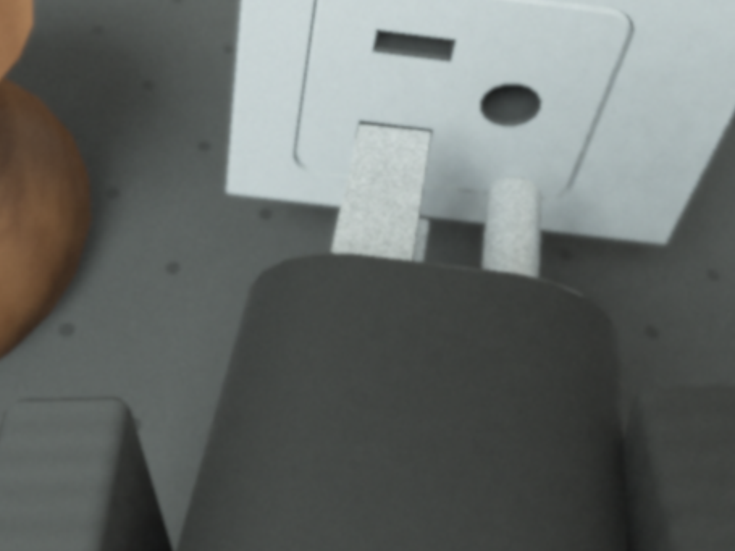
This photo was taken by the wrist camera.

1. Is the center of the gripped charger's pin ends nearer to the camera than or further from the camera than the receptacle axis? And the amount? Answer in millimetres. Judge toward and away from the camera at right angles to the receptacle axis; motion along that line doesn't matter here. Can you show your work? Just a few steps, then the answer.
Leading end at (450, 182), receptacle at (453, 98)
Gap along the axis ≈ 11.7 mm
Pushed straight in, it lands at (447, 92)
Its miss has a component of 6.0 px nearer to the camera
Scale that way ≈ 7.06 px/mm
Offset = 6.0 / 7.06 = 0.8 mm
=> nearer, 0.8 mm
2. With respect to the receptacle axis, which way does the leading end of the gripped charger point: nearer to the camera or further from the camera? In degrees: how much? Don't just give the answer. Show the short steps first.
If it were straight, the gripped charger would be seen about 50° from end-on
It's seen about 52° from end-on
Its rear end leans 52 - 50 = 2° further from the camera, so its leading end points nearer to the camera
=> nearer, 2 degrees
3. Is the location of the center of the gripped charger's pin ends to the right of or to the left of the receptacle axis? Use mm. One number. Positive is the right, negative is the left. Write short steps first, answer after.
Leading end at (450, 182), receptacle at (453, 98)
Gap along the axis ≈ 11.7 mm
Pushed straight in, it lands at (447, 92)
Its miss has a component of 5.7 px to the left
Scale that way ≈ 9.91 px/mm
Offset = 5.7 / 9.91 = 0.6 mm
=> -0.6
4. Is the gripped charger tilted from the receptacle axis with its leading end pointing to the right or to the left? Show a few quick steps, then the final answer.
Leading end at (450, 182)
30 mm back along its center line: (409, 524)
If it were straight, that would be at (463, 521)
The difference has a component of 54.0 px to the left
At about 14.47 px/mm, that's 54.0 / 14.47 = 3.7 mm
Its rear end leans asin(3.7 / 30) = 7° that way, so its leading end points to the right
=> right
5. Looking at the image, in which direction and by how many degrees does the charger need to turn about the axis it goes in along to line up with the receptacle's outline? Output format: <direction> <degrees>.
clockwise 9
